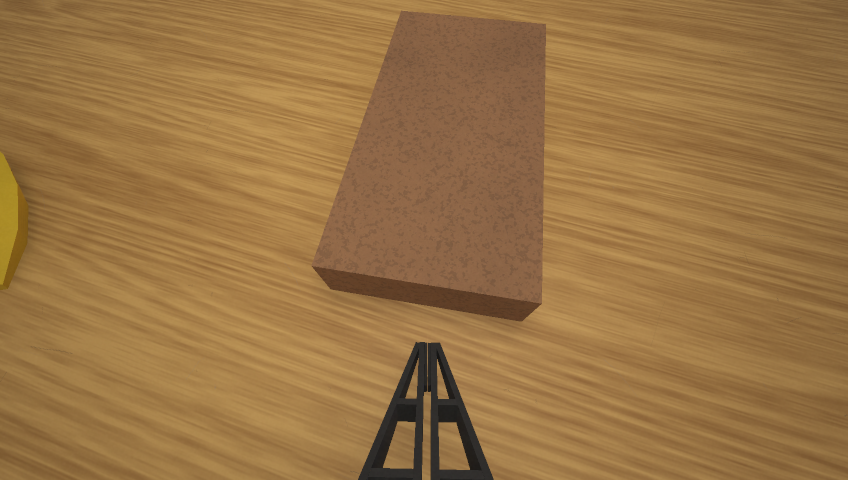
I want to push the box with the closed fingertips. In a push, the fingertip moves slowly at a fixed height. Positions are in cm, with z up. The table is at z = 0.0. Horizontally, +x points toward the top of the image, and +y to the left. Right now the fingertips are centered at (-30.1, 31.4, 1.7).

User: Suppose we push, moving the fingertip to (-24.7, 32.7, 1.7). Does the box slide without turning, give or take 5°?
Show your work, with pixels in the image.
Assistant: The push goes from (427, 345) to (401, 231).
In the image, it goes mostly up.
The center of mass is at (451, 140).
The push's line passes left of the center of mass.
Pushing up, left of the center of mass, turns it clockwise.
Answer: No

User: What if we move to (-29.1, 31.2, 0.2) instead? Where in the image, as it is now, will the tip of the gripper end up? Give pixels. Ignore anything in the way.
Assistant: (431, 329)

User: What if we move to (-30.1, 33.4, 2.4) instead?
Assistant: (377, 343)

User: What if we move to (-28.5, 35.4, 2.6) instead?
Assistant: (332, 302)
